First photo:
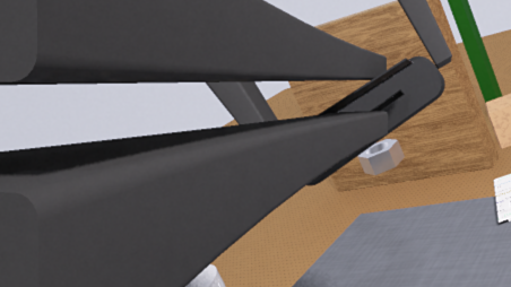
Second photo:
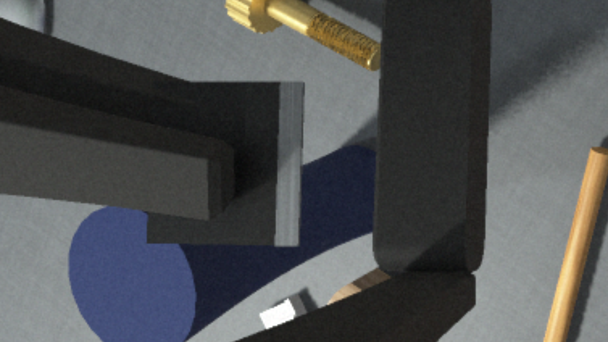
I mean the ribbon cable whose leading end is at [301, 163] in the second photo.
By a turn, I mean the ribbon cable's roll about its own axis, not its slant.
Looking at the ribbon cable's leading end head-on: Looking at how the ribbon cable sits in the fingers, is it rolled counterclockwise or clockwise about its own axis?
clockwise

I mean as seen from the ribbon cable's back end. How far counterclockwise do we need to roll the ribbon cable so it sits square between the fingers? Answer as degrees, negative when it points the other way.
-32

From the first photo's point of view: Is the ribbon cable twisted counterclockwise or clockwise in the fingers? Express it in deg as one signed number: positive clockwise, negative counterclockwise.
-32

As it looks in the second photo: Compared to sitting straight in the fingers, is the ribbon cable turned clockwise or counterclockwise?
clockwise

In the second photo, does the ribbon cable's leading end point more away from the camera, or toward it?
toward
